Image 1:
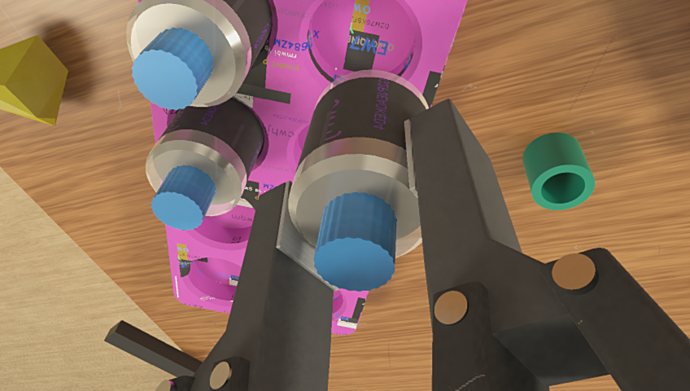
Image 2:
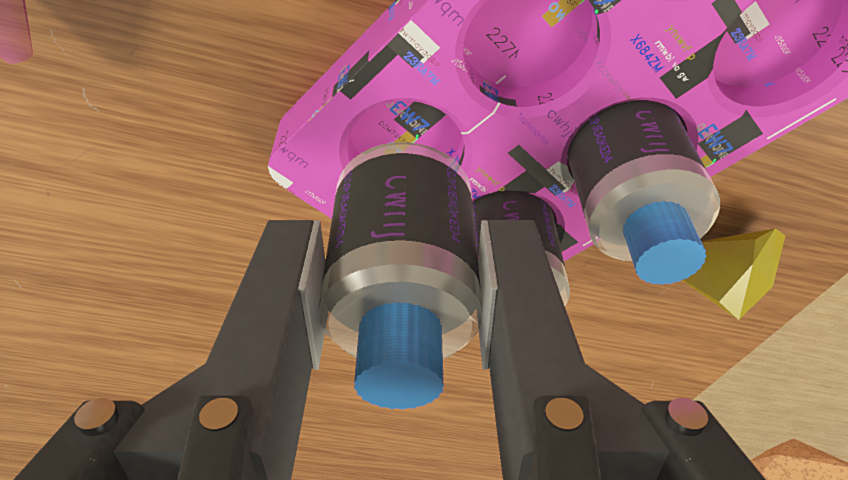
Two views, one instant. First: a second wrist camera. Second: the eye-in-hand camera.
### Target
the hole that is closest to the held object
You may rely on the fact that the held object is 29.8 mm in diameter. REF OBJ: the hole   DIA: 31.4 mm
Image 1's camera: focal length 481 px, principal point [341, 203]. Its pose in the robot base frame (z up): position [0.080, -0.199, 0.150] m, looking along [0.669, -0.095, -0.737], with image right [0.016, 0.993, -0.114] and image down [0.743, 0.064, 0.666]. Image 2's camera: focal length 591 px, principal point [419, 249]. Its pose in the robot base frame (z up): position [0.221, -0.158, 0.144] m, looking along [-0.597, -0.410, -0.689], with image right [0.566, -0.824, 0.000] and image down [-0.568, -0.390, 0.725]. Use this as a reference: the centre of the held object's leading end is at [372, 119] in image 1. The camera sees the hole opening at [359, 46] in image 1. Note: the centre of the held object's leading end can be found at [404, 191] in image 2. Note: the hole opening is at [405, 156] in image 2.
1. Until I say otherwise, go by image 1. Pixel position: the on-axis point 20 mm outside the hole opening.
[353, 79]

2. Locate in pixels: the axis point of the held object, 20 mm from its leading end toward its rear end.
[366, 167]

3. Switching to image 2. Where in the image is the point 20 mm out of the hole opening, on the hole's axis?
[404, 207]

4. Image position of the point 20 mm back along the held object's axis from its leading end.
[402, 257]

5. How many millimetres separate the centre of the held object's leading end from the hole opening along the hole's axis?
26 mm

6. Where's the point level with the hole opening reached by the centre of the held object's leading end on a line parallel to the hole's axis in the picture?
[405, 125]

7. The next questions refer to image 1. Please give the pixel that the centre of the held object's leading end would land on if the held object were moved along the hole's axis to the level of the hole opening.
[377, 73]

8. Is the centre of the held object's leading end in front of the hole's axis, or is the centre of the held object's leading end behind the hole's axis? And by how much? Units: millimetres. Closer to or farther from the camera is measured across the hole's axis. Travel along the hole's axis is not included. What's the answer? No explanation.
7 mm behind
